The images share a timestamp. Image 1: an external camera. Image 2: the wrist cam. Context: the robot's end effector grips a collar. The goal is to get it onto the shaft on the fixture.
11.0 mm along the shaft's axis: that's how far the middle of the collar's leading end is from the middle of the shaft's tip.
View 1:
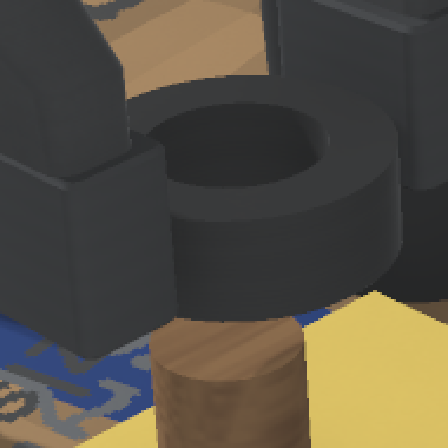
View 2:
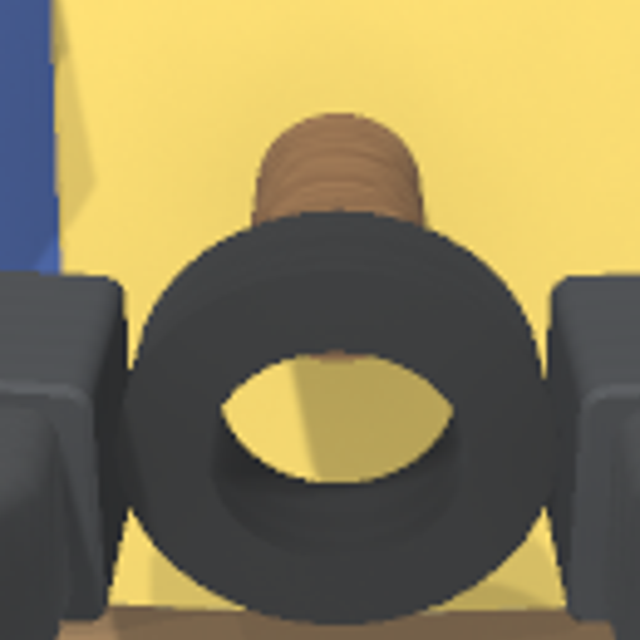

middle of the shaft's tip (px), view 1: x=226, y=339
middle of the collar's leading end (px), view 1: x=241, y=242
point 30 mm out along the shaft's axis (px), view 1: x=203, y=35
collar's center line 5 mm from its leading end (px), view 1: x=238, y=191
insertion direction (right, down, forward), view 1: [0.10, 0.92, 0.37]
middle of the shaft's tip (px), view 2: x=337, y=282
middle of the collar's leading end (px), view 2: x=337, y=387
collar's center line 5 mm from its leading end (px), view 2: x=337, y=424
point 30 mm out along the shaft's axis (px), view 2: x=335, y=502
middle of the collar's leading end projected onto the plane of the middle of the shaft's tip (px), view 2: x=338, y=316
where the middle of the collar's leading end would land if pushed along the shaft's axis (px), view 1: x=249, y=351

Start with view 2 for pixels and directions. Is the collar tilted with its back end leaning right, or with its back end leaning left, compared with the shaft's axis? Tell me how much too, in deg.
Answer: 0°

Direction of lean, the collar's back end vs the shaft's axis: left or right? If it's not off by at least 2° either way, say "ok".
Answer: ok

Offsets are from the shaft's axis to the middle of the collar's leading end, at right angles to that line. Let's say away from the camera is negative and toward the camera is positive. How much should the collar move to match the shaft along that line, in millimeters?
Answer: +3.0 mm

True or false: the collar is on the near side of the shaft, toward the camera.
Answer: False
